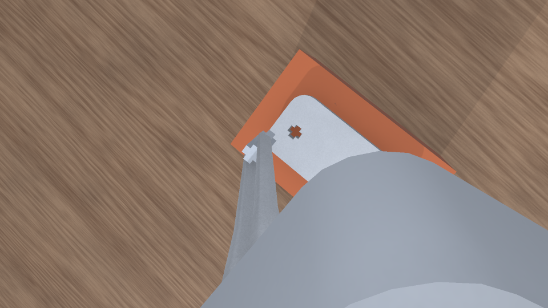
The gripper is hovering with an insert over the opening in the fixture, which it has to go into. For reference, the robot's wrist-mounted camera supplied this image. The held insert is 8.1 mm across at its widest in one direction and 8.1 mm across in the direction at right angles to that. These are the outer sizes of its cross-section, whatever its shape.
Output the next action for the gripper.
Swing the insert's tail end 9° toward the top of the picture, pivoting on its tip. Shift the insert 1.5 mm right and 1.9 mm toward the bottom of the picture. Then push it straight in.
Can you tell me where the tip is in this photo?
(267, 138)
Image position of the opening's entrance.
(294, 132)
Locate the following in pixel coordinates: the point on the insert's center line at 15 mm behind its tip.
(259, 146)
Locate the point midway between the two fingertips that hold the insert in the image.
(257, 145)
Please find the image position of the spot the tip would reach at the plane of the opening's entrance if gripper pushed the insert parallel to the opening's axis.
(292, 129)
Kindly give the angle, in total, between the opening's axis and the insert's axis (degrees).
9°
